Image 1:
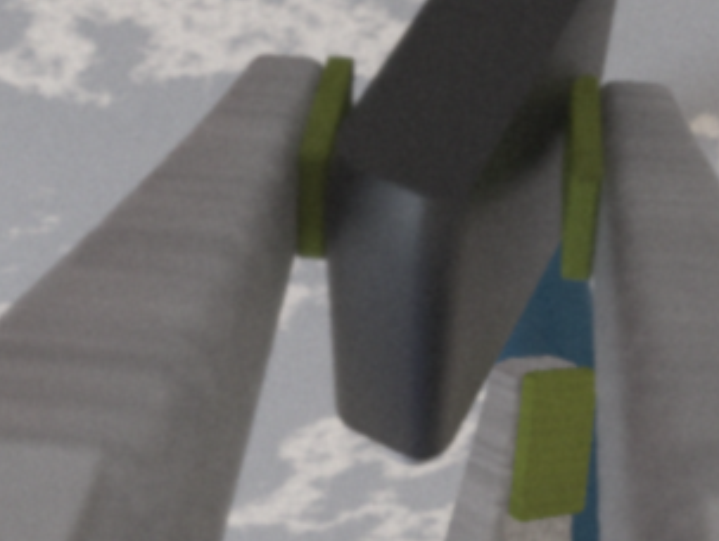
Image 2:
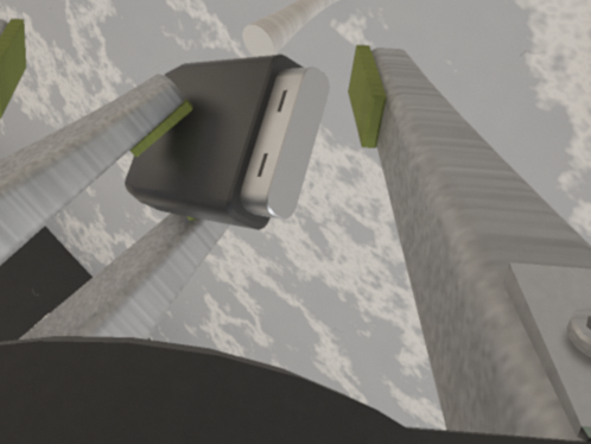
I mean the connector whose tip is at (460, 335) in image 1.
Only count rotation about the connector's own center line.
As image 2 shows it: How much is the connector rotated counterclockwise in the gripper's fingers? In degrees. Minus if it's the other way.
+21.9
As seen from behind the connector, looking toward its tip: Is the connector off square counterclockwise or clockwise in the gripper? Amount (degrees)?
21.9° clockwise
